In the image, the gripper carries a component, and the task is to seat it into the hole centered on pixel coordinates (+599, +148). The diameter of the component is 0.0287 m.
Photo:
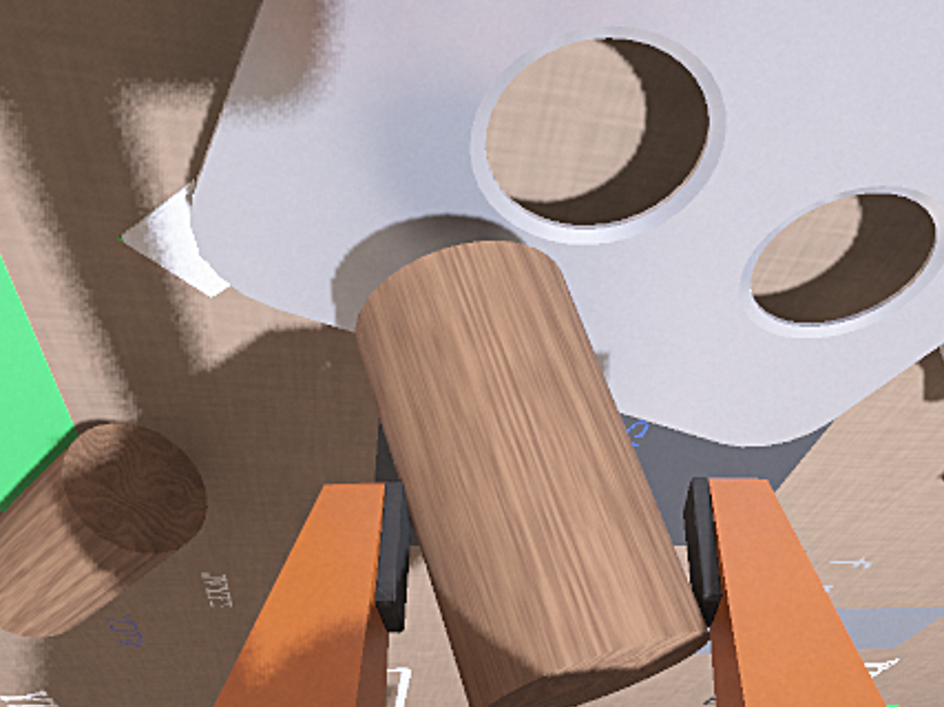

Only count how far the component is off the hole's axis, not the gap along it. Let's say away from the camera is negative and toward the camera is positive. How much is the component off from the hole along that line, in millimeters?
-12.2 mm
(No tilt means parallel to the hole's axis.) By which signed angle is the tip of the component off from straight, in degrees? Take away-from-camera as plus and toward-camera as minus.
-8°
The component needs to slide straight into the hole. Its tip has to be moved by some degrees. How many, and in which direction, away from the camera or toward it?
8 degrees, away from the camera.
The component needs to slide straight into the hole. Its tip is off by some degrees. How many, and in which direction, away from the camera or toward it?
8 degrees, toward the camera.
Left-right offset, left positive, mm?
20.4 mm
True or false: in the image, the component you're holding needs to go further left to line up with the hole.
False
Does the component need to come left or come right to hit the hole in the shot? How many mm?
Right, 20.4 mm
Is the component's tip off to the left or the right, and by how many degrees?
The left, 12°
